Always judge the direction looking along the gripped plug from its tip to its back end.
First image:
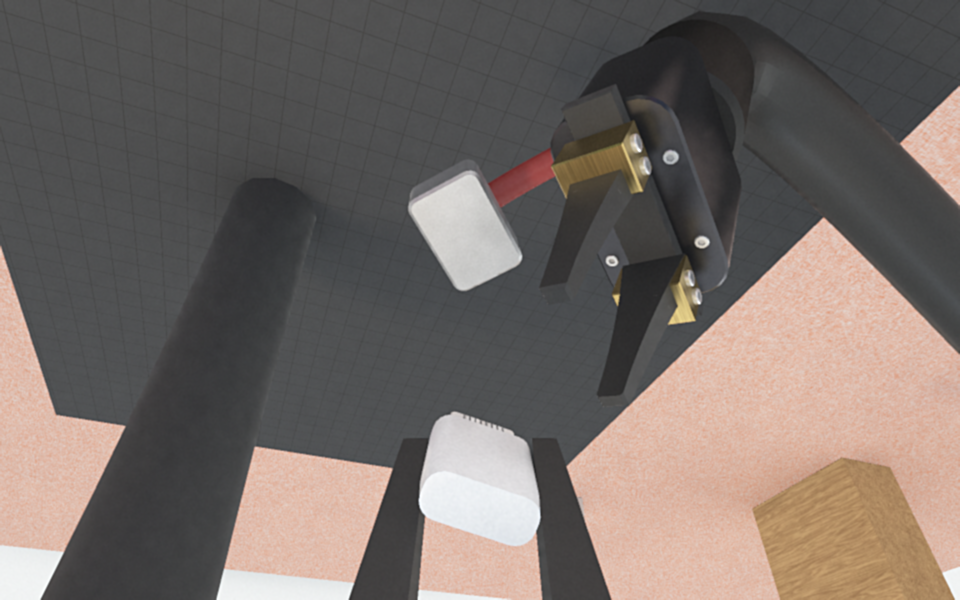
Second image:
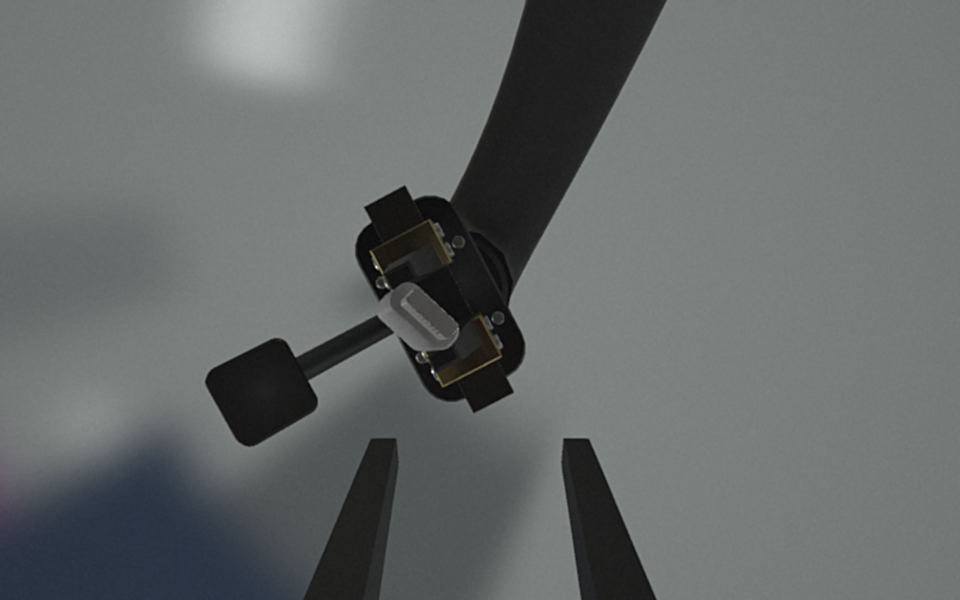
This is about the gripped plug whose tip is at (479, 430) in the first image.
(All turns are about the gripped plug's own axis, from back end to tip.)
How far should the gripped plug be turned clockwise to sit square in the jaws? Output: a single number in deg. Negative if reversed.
20
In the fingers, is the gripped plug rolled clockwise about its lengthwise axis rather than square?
no
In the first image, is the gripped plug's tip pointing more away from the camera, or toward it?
away
